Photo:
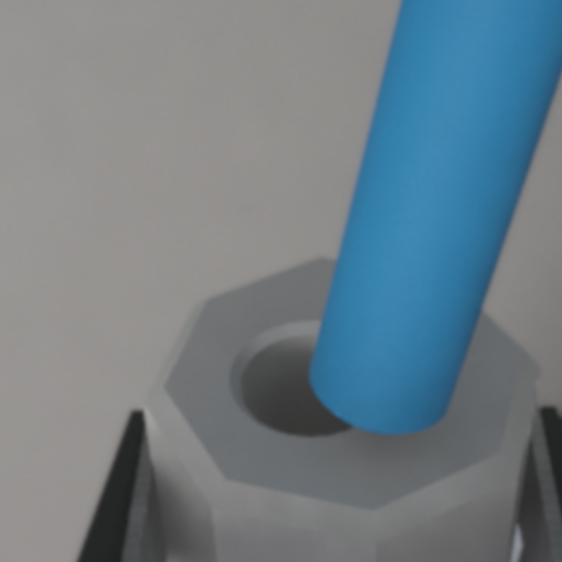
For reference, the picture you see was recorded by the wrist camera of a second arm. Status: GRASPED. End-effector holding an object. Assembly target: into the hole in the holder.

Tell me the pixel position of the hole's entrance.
(311, 376)
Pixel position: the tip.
(375, 398)
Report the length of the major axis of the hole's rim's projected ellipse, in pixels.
145 px
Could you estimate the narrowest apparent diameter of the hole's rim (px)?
102 px
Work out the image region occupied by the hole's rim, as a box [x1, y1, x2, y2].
[239, 327, 384, 429]
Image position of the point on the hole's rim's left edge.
(239, 375)
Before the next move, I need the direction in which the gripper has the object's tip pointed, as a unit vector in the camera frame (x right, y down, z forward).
[-0.17, 0.79, 0.59]
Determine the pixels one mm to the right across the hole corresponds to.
9.1
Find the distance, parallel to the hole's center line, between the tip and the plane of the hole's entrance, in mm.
3.0 mm
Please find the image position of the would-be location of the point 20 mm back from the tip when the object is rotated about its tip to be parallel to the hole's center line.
(380, 248)
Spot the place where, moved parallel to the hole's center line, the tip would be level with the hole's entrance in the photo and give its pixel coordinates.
(375, 418)
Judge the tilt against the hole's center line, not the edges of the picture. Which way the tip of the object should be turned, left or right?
It should be turned to the right.
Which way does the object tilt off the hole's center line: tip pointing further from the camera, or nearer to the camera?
Nearer
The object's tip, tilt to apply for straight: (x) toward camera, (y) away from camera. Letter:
y
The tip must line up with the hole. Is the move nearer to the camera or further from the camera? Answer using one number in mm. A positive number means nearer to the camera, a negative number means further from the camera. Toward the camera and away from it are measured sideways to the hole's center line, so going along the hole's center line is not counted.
-6.1
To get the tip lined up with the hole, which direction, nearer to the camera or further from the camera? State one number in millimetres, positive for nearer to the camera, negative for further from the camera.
-6.1
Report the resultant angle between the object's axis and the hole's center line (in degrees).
12°
